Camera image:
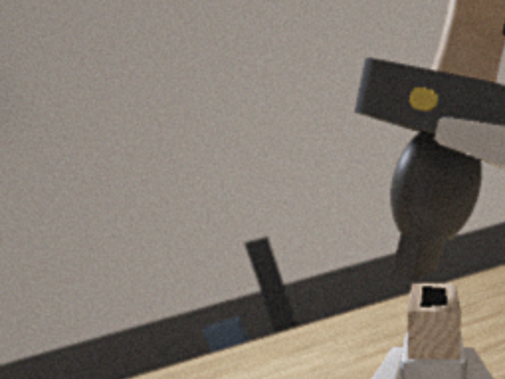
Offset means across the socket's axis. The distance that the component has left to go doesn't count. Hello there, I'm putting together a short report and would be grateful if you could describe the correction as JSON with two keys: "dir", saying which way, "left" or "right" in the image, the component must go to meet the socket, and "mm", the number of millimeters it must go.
{"dir": "right", "mm": 5.2}
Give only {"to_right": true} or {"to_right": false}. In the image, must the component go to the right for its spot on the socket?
{"to_right": true}
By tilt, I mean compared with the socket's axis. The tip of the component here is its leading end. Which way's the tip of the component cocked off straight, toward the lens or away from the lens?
Away
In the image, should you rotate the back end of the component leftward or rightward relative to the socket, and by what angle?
Leftward, 14°
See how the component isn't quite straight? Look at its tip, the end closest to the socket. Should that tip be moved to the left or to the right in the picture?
Right
